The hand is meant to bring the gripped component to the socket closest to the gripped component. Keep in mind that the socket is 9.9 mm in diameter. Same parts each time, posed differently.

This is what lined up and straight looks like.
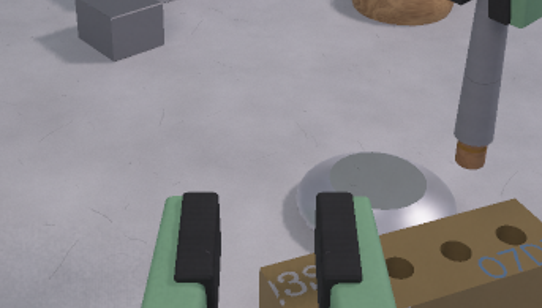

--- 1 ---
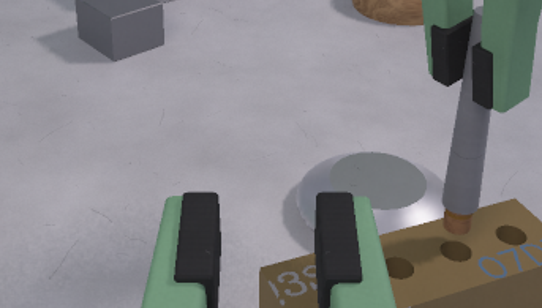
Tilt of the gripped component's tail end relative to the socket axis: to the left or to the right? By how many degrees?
0°
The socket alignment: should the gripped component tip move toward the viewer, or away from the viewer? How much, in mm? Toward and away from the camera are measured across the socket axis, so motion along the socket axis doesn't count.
Toward, 4.3 mm
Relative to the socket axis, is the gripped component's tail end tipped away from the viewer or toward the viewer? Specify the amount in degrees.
0°
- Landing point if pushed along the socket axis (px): (454,241)
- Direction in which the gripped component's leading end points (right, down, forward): [0.00, 0.90, 0.43]
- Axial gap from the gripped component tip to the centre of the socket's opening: 6.3 mm

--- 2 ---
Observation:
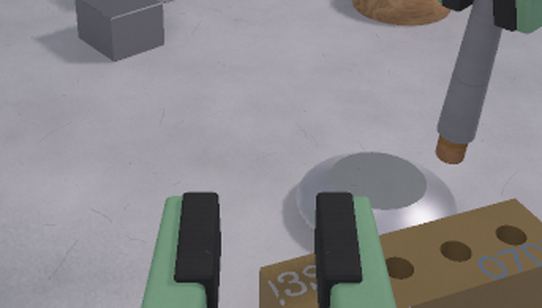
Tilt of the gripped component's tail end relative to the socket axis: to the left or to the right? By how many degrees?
Right, 6°
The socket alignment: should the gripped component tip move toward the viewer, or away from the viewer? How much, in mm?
Toward, 1.3 mm
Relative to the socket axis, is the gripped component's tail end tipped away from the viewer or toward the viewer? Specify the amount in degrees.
Toward, 5°
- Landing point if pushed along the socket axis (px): (437,244)
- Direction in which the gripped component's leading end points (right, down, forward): [-0.07, 0.85, 0.53]
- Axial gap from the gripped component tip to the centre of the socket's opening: 34.2 mm

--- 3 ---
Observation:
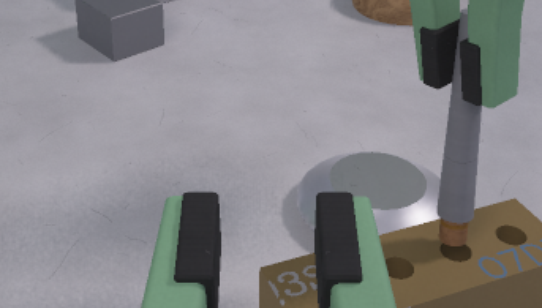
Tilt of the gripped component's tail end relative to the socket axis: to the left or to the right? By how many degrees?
Left, 2°
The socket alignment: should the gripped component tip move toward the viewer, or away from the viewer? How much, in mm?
Toward, 1.5 mm
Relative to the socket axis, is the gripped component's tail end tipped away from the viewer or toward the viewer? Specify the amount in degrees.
Away, 8°
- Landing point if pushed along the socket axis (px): (451,247)
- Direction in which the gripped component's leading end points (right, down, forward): [-0.01, 0.95, 0.30]
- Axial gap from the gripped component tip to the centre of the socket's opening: 3.0 mm

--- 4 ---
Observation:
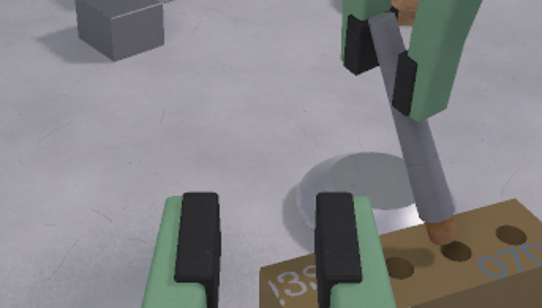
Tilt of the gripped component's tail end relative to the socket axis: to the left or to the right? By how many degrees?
Left, 20°
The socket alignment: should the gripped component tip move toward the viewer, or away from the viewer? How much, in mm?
Away, 2.6 mm
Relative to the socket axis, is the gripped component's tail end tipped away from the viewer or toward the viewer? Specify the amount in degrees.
Away, 2°
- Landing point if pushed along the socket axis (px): (441,253)
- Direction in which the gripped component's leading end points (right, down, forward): [0.31, 0.91, 0.29]
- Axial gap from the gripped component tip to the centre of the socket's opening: 6.6 mm

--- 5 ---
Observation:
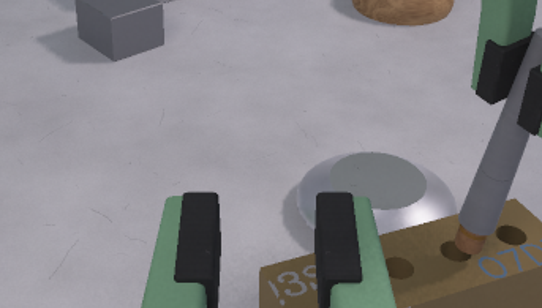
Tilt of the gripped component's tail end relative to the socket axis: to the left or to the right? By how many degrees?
Right, 9°
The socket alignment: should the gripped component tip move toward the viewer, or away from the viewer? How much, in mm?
Away, 2.7 mm
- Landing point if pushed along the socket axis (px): (465,259)
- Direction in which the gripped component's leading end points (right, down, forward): [-0.16, 0.87, 0.47]
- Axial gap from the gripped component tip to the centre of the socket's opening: 5.6 mm

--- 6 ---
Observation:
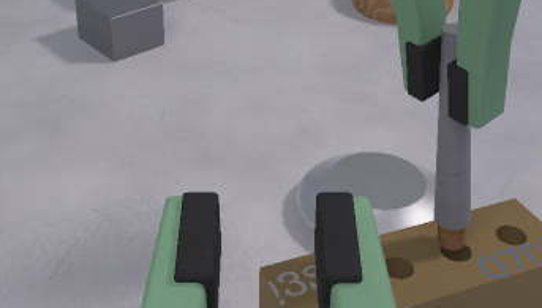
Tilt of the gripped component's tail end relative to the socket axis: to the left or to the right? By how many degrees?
Left, 6°
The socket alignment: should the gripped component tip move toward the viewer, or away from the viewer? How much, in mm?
Toward, 3.2 mm
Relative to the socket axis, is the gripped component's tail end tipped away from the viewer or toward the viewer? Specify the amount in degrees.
0°
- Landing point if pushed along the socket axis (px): (451,243)
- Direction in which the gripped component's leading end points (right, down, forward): [0.09, 0.91, 0.40]
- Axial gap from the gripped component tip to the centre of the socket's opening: 0.5 mm

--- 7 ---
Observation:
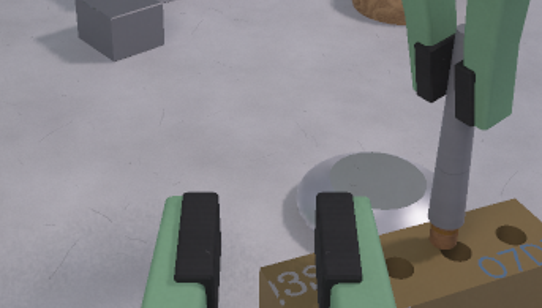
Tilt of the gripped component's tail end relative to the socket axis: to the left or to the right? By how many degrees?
0°
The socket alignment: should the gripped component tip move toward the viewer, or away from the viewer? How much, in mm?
Toward, 2.1 mm
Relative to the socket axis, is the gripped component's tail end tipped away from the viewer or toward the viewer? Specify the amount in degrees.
0°
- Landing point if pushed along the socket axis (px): (442,243)
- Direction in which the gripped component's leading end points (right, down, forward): [0.00, 0.90, 0.43]
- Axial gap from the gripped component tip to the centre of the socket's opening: 1.1 mm
